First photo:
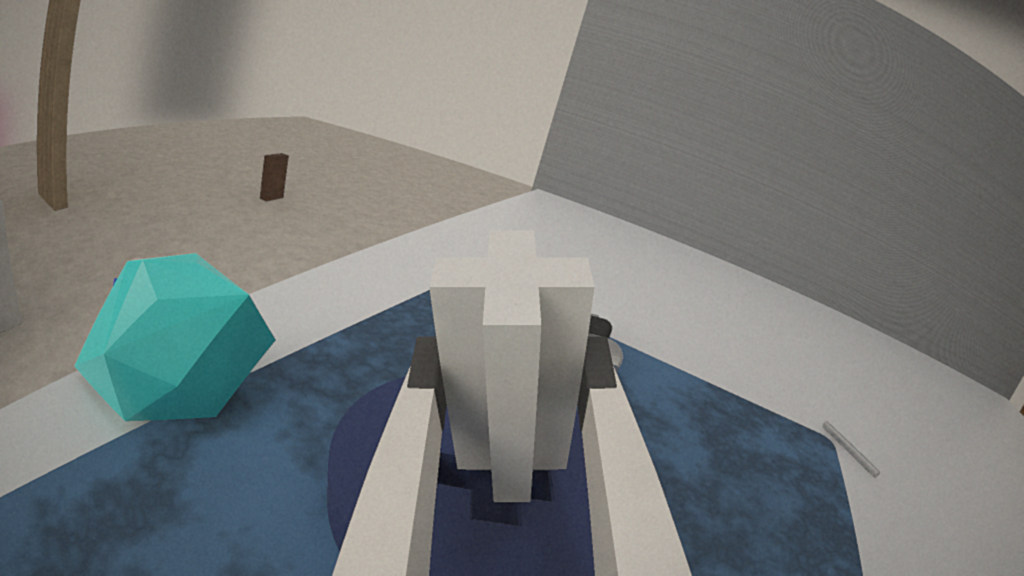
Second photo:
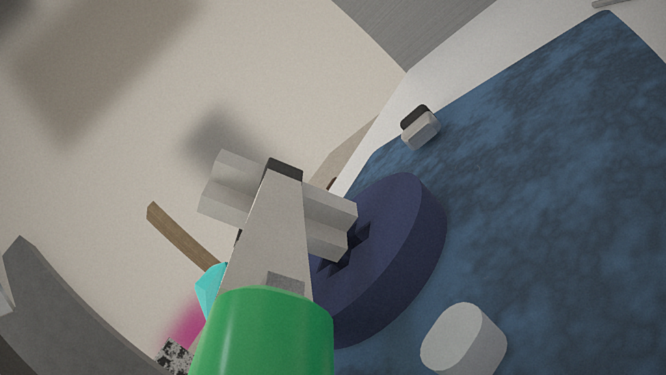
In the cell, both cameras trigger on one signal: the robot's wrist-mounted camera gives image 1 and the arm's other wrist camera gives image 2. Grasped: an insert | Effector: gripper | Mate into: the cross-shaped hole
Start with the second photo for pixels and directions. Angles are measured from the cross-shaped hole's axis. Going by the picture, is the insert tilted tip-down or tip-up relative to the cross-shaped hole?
tip-up

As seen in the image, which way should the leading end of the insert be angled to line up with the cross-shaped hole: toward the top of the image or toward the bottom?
bottom

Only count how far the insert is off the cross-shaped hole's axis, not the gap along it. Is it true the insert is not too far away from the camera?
No

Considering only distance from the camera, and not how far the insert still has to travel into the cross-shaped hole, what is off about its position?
It is too far from the camera

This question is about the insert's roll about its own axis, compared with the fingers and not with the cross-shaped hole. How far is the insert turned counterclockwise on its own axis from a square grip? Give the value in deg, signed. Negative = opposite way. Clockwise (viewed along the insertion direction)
0.0

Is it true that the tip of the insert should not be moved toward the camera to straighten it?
No
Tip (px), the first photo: [512, 455]
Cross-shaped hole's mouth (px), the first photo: [495, 475]
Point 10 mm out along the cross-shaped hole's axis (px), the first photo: [502, 458]
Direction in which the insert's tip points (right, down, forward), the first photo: [0.00, 0.79, 0.61]
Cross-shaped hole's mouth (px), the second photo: [342, 247]
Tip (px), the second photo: [340, 232]
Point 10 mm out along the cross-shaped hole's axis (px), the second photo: [331, 238]
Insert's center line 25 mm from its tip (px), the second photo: [304, 218]
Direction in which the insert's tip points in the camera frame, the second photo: [0.89, 0.36, 0.28]
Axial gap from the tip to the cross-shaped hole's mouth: 0.0075 m
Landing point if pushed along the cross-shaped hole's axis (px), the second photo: [349, 239]
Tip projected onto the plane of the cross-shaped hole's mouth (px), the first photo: [506, 468]

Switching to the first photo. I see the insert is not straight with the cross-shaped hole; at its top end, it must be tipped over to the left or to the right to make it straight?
It must be tipped to the right.

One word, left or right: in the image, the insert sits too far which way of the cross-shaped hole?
right

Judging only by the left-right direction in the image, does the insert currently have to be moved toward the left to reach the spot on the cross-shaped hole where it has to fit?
Yes
